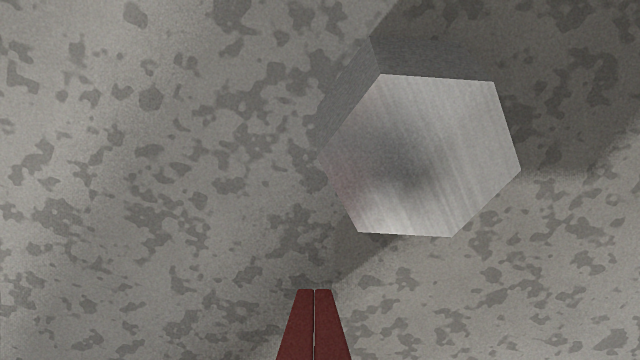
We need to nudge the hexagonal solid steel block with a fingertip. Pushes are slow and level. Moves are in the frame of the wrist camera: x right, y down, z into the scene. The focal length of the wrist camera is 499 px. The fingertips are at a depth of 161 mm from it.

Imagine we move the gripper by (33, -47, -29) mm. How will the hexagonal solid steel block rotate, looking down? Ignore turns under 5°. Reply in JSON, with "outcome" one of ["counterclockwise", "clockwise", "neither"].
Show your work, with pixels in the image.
The push goes from (314, 305) to (436, 156).
In the image, it goes mostly up.
The center of mass is at (410, 135).
The push's line passes right of the center of mass.
Pushing up, right of the center of mass, turns it counterclockwise.
Answer: {"outcome": "counterclockwise"}
